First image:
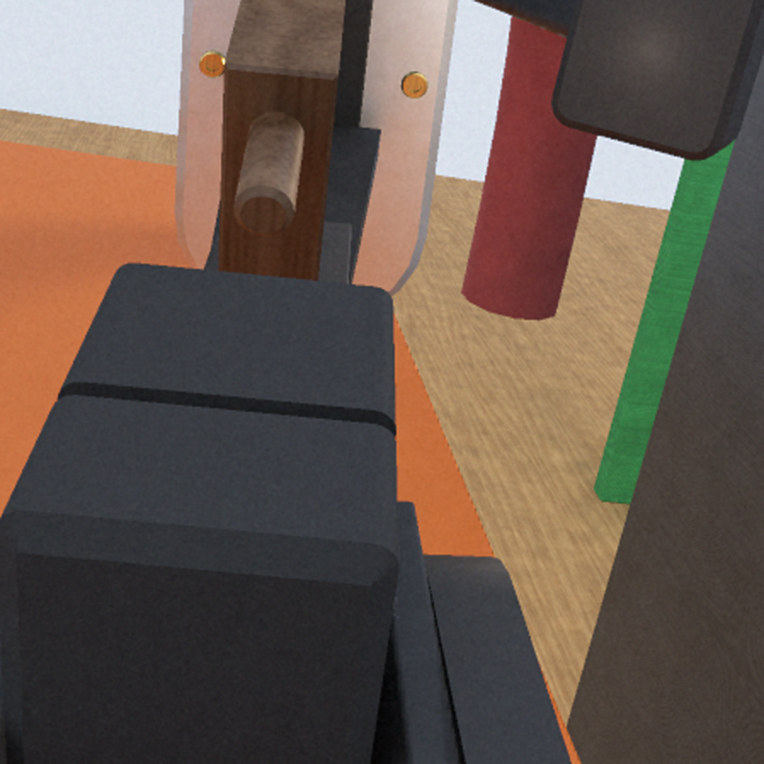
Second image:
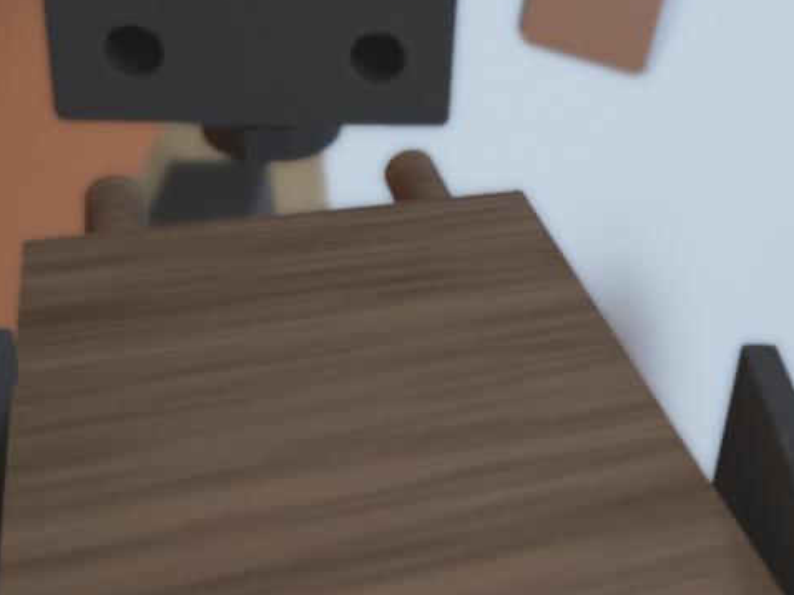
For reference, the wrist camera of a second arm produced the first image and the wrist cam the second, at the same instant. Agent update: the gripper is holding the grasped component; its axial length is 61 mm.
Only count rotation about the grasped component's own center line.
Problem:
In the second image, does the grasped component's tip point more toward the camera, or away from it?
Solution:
Away
